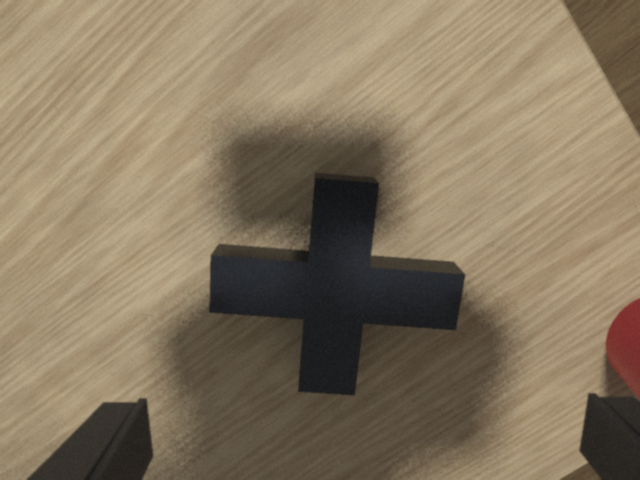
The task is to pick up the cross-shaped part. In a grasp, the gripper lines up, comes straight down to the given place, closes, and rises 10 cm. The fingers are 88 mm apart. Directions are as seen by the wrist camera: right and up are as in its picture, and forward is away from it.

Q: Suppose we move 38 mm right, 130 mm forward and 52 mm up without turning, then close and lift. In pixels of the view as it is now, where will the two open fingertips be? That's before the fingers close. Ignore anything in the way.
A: (327, 210) and (511, 209)

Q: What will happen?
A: A finger hits the cross-shaped part on the way in.
